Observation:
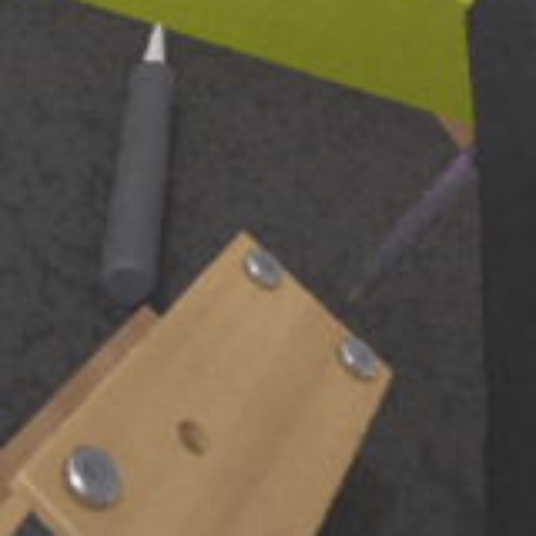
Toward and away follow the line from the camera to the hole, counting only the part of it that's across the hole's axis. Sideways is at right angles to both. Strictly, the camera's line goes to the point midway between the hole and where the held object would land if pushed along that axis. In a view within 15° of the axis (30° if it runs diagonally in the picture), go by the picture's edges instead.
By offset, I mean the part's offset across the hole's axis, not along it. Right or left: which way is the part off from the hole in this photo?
It's off to the right.
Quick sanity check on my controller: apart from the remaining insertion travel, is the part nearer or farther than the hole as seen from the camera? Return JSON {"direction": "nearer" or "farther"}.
{"direction": "farther"}
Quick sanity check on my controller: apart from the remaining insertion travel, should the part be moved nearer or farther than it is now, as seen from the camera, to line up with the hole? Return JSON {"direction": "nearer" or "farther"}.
{"direction": "nearer"}
